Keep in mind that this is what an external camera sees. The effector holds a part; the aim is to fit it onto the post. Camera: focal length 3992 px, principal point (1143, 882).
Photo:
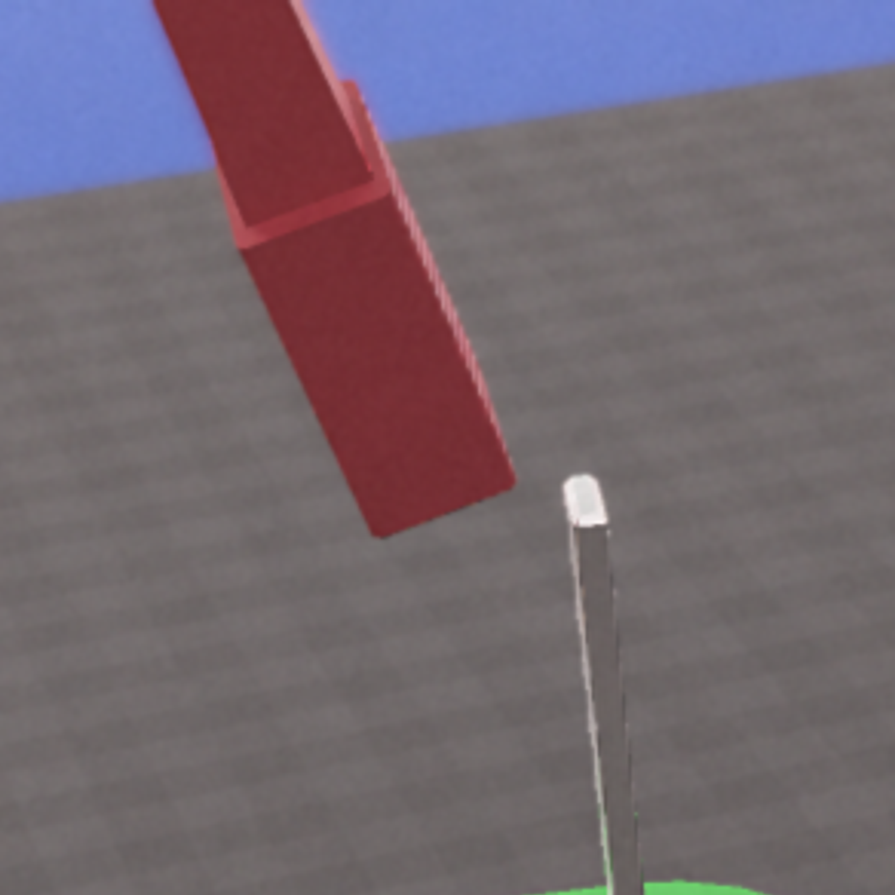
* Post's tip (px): (584, 495)
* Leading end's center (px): (428, 454)
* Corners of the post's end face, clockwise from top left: (570, 476), (588, 474), (598, 513), (579, 515)
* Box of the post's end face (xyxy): [570, 474, 598, 515]
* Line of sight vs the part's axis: 57 degrees
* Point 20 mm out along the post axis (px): (543, 110)
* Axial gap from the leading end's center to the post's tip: 3.1 mm
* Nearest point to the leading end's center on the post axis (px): (578, 437)
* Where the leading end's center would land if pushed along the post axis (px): (435, 511)
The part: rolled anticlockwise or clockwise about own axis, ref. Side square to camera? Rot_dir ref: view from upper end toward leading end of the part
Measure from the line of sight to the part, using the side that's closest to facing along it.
Clockwise
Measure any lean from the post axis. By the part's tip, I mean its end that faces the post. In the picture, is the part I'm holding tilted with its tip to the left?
No
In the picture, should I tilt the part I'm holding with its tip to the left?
Yes
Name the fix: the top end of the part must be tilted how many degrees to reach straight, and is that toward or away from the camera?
13 degrees away from the camera
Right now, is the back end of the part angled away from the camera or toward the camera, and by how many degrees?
Toward the camera, 13 degrees
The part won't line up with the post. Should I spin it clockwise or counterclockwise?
Spin it 3° clockwise.
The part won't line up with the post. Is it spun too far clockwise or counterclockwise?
It's spun 3° too far counterclockwise.
